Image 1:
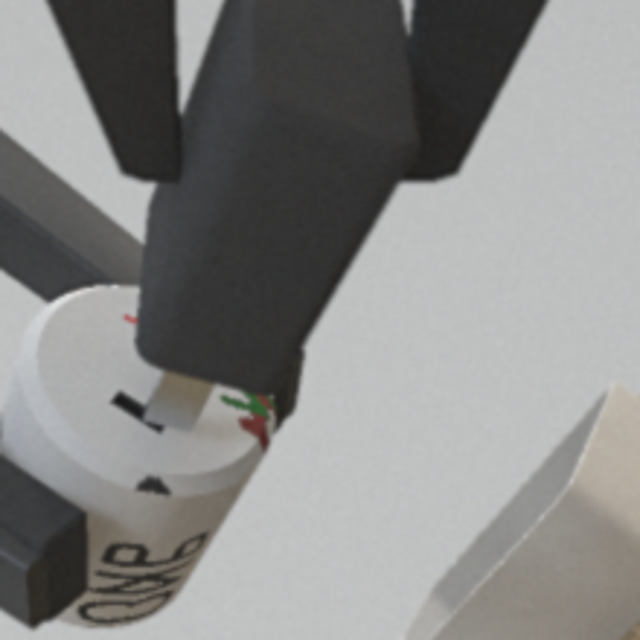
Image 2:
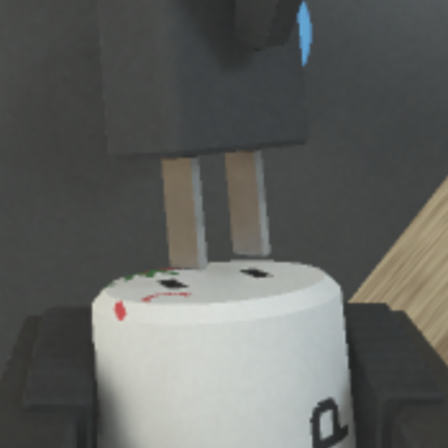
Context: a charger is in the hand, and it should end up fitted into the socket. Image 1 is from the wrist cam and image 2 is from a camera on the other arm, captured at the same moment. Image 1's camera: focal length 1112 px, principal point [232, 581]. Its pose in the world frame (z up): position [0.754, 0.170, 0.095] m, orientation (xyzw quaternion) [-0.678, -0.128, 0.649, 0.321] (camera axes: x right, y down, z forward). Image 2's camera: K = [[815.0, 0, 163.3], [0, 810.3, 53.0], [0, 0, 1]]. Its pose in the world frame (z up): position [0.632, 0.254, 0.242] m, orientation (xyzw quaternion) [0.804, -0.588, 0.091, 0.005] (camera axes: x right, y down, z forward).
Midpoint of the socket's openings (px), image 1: [162, 383]
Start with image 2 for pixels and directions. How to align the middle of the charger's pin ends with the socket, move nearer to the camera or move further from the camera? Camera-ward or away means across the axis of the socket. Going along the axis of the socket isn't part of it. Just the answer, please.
Nearer
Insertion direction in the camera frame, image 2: [0.08, 0.99, -0.10]
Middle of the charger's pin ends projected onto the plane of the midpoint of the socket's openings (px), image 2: [222, 275]
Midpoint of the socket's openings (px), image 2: [214, 278]
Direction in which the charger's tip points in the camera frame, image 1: [-0.34, 0.50, 0.80]
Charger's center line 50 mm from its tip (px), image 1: [330, 36]
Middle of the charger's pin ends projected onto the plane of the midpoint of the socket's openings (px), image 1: [164, 395]
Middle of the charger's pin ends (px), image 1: [169, 385]
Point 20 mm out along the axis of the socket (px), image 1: [212, 271]
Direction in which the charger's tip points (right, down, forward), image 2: [0.08, 0.99, -0.10]
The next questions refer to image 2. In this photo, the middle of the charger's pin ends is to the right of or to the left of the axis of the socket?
Right
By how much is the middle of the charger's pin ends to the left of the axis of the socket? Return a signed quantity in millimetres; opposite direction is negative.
-1.2
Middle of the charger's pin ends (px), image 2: [221, 261]
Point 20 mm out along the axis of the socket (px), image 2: [202, 139]
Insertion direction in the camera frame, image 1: [-0.34, 0.50, 0.80]
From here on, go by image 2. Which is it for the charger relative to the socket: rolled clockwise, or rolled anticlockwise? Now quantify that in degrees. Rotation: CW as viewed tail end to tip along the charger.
Anticlockwise, 24°
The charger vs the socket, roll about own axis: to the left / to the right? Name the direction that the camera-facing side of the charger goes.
Right
